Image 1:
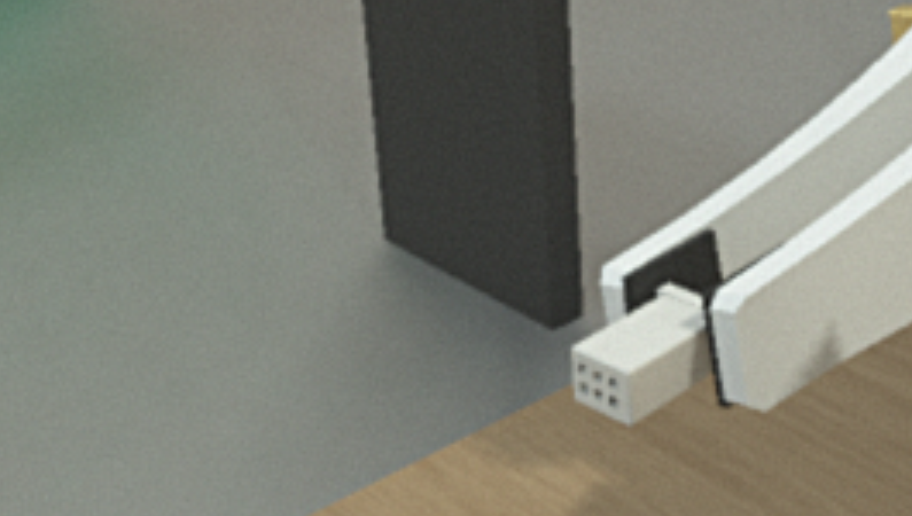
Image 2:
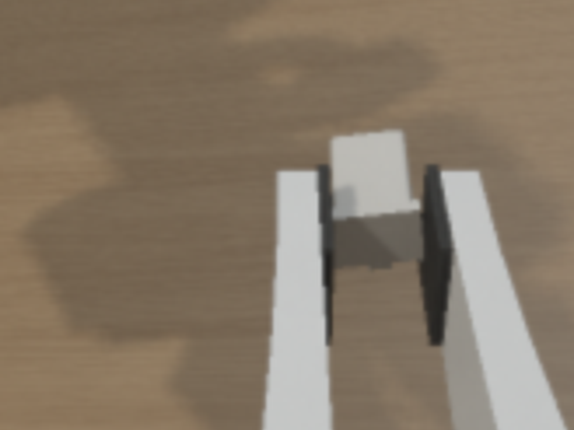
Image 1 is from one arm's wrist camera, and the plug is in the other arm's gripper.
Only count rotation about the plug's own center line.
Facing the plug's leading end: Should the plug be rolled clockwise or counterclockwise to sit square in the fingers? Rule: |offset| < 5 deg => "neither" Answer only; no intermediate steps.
counterclockwise
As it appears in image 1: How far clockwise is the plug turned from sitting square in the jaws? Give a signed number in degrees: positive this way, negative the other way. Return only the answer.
9
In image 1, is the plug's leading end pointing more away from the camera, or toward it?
toward
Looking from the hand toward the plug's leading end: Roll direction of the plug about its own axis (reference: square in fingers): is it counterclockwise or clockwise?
counterclockwise
